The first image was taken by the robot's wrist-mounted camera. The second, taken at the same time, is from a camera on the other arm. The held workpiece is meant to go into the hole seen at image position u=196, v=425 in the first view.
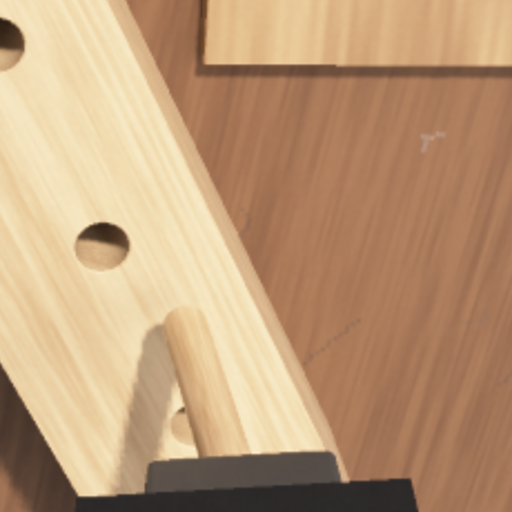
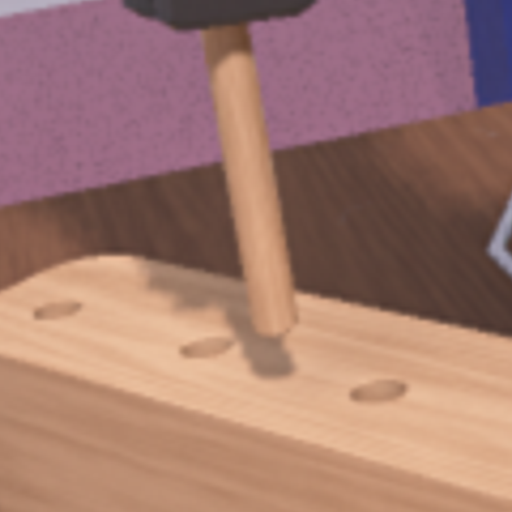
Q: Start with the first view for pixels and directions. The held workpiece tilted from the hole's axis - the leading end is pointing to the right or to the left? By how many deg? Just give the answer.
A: 2° left
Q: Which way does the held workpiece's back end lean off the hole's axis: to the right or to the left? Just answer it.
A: right
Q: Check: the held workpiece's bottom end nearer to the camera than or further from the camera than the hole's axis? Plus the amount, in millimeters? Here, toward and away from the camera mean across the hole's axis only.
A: 19.6 mm nearer
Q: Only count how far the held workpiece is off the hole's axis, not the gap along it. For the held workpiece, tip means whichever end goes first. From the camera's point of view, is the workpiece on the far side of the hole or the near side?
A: The near side
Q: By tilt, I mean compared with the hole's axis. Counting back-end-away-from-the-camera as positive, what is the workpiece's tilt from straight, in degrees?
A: -2 degrees
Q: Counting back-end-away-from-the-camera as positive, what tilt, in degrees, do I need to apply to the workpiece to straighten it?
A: 2 degrees
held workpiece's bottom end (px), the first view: (184, 324)
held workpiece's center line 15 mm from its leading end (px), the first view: (205, 391)
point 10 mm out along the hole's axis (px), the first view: (207, 473)
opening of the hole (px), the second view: (206, 346)
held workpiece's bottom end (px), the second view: (276, 326)
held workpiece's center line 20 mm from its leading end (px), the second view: (247, 158)
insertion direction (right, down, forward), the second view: [0.14, 0.90, 0.42]
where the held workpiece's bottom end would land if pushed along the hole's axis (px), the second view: (288, 395)
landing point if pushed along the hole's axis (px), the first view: (175, 288)
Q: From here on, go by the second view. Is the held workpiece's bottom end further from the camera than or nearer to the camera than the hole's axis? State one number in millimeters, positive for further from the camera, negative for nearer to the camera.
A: -17.8
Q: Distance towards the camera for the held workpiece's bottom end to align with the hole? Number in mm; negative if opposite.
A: -17.8
